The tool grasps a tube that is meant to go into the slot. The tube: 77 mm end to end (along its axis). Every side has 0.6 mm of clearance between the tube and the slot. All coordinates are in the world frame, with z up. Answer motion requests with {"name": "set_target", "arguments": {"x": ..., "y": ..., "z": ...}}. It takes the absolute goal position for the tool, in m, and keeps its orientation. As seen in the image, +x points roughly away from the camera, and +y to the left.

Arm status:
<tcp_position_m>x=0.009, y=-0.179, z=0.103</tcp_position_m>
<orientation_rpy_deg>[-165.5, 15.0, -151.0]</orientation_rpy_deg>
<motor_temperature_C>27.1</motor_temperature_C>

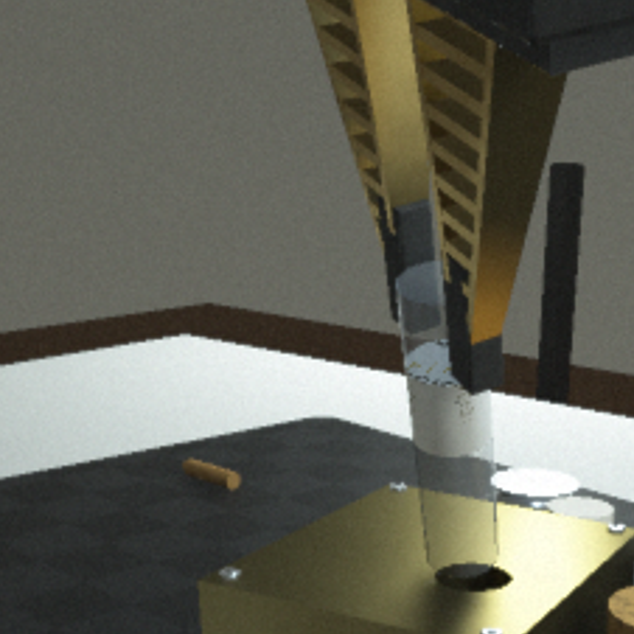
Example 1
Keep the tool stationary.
{"name": "set_target", "arguments": {"x": 0.009, "y": -0.179, "z": 0.103}}
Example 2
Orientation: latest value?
[-165.5, 15.0, -151.0]
